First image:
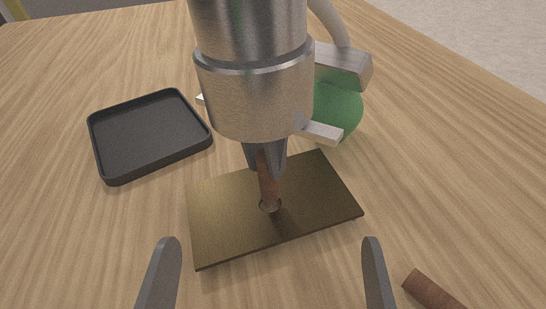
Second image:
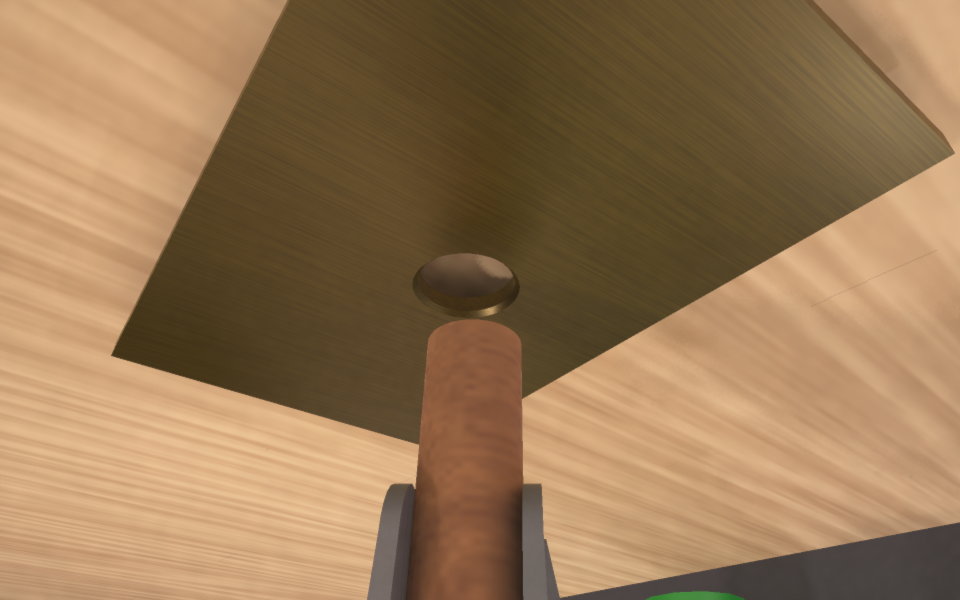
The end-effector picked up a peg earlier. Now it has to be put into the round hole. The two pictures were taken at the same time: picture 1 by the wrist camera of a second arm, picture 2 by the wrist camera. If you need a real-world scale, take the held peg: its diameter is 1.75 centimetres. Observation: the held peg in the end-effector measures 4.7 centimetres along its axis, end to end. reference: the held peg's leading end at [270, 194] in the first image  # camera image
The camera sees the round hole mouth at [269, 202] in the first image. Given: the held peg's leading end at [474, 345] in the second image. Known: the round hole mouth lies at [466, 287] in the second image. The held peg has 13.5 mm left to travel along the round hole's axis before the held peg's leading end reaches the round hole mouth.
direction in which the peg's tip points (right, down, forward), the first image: [0.07, 0.74, 0.67]
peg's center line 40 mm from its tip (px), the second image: [466, 571]
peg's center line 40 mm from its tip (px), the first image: [266, 161]

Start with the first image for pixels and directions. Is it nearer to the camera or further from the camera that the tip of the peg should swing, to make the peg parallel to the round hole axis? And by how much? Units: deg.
0 degrees

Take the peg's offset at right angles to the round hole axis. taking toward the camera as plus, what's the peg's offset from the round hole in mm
+1.2 mm

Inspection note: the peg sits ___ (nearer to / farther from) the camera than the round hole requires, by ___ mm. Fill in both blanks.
Nearer to, 1.2 mm
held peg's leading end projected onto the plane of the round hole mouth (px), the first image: [271, 203]
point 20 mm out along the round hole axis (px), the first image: [268, 188]
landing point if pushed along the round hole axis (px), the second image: [476, 287]
